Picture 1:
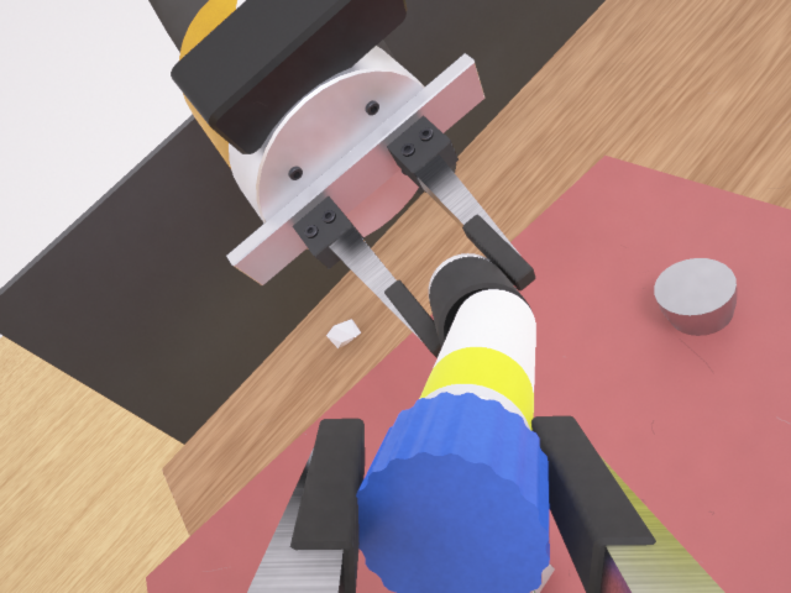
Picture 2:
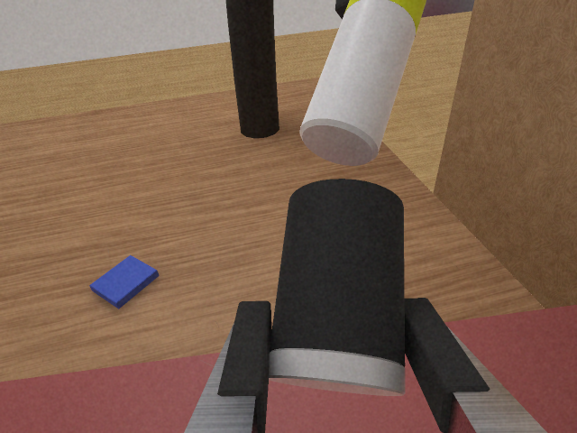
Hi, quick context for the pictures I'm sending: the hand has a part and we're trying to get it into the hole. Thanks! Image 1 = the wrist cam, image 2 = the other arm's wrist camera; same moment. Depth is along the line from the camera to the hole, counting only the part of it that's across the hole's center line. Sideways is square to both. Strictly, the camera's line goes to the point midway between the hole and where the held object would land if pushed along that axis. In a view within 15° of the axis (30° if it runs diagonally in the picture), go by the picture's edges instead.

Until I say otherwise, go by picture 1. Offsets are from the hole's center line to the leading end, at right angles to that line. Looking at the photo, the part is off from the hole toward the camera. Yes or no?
Yes
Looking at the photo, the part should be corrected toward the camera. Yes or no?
No
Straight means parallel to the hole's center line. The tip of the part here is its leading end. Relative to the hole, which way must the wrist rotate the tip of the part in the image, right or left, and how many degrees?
Left, 14 degrees
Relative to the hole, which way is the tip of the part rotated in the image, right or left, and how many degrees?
Right, 14 degrees
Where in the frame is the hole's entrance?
[486, 329]
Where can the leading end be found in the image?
[495, 326]
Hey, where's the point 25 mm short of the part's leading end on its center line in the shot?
[484, 372]
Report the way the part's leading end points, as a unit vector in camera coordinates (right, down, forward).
[0.25, -0.30, 0.92]
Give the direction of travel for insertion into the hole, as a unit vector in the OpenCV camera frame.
[-0.01, -0.28, 0.96]
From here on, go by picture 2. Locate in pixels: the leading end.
[336, 146]
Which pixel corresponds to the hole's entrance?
[344, 208]
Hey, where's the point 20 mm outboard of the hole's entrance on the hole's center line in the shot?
[349, 135]
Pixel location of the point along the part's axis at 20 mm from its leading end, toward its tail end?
[361, 75]
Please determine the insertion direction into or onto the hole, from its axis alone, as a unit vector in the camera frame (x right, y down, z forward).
[-0.12, 0.89, -0.43]
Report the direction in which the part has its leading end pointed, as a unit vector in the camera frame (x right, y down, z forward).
[-0.33, 0.90, -0.28]
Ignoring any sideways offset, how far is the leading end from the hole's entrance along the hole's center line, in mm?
13 mm
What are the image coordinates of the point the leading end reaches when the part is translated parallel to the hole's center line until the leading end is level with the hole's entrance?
[332, 197]
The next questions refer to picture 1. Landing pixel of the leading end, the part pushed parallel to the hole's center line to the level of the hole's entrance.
[485, 309]
